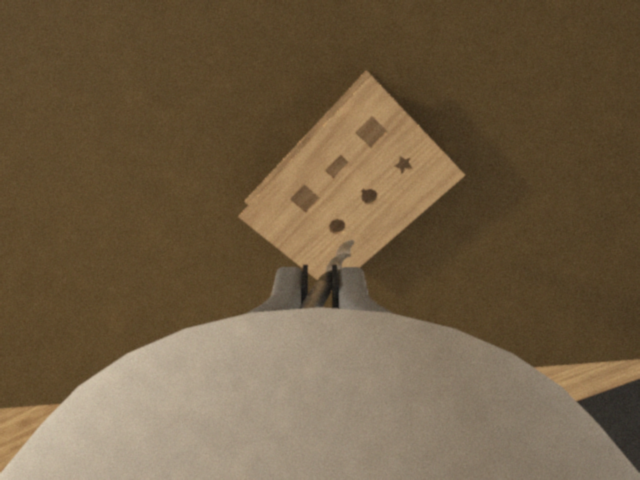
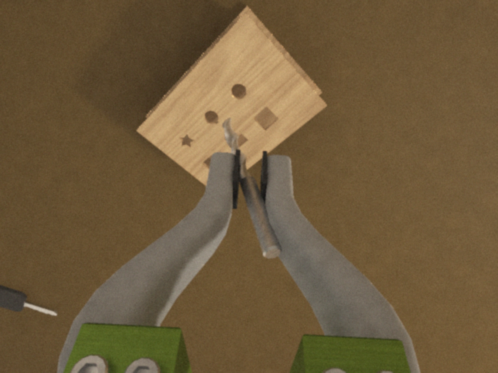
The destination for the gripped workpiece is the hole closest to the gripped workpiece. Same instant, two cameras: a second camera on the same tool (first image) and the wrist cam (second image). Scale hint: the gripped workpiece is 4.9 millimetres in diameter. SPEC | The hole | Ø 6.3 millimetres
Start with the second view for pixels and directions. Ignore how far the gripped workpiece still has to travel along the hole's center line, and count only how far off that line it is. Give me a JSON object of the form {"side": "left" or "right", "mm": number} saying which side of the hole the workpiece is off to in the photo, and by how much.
{"side": "left", "mm": 2}

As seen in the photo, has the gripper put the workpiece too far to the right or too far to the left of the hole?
It has put it too far to the left.

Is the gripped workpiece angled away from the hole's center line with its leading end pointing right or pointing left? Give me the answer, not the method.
Left

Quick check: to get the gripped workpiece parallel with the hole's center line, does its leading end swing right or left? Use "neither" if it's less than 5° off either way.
Right

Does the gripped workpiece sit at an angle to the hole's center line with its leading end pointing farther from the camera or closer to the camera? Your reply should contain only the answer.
Closer

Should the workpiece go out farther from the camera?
No

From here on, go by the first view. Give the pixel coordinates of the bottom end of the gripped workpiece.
(349, 244)

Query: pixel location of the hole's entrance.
(337, 227)

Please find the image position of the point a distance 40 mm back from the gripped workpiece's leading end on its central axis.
(316, 299)

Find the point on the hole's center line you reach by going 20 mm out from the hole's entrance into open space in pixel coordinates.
(339, 252)

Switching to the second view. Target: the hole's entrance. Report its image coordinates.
(238, 91)

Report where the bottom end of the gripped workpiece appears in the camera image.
(226, 122)

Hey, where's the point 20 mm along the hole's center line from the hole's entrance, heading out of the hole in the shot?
(235, 110)

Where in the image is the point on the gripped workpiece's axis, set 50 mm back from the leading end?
(261, 221)

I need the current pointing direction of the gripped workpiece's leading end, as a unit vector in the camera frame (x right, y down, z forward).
[-0.23, -0.67, 0.71]

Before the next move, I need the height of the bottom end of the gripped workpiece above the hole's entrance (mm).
22 mm

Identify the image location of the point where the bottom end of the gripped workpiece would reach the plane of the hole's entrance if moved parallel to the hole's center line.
(231, 99)

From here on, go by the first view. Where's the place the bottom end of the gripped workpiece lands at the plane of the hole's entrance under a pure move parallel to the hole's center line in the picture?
(345, 217)
